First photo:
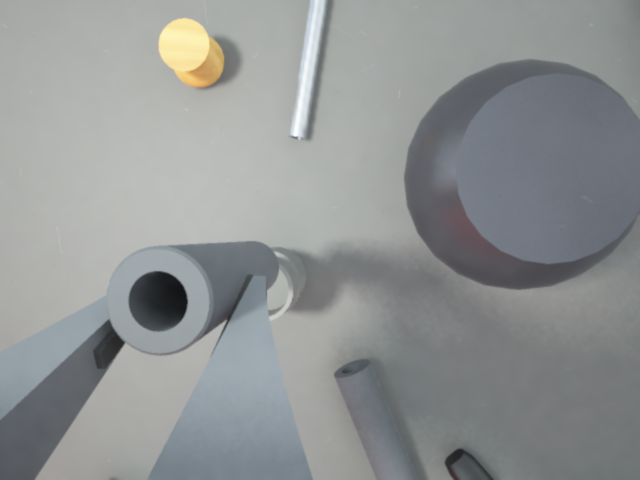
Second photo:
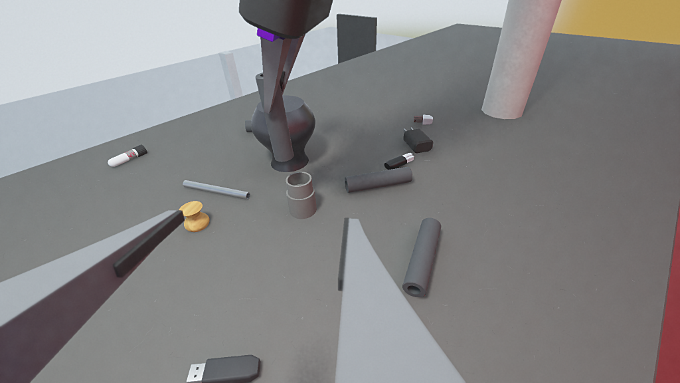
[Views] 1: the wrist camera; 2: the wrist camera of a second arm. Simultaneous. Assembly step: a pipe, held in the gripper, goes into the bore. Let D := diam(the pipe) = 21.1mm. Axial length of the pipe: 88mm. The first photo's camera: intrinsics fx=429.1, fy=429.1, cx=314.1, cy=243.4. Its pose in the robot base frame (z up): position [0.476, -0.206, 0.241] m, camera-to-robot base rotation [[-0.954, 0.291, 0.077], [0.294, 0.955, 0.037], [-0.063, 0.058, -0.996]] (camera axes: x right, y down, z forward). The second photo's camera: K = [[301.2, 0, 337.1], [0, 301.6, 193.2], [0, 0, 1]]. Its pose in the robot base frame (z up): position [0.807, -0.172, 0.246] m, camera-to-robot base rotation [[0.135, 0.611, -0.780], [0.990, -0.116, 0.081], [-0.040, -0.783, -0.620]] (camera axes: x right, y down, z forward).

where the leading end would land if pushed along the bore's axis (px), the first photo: (265, 260)

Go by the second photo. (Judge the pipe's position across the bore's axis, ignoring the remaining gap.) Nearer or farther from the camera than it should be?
farther

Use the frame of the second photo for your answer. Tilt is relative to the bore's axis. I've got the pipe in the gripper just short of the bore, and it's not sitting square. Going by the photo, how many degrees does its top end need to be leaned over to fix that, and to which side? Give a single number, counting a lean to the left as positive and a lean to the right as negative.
-2.1°

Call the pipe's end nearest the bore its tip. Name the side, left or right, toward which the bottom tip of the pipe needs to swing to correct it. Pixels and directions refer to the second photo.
left
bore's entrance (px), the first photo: (261, 289)
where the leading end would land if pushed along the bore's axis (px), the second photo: (287, 177)
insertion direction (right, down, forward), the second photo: [0.04, 0.78, 0.62]
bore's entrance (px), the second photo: (298, 179)
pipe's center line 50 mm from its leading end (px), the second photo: (274, 113)
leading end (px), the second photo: (284, 156)
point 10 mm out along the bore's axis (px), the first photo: (256, 293)

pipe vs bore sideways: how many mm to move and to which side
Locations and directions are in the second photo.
11.8 mm, right
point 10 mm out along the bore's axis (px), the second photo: (297, 171)
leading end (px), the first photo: (252, 267)
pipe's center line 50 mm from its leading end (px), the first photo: (215, 280)

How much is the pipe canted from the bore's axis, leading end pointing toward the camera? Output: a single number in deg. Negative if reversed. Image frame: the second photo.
+1.0
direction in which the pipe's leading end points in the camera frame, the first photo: [0.06, -0.02, 1.00]
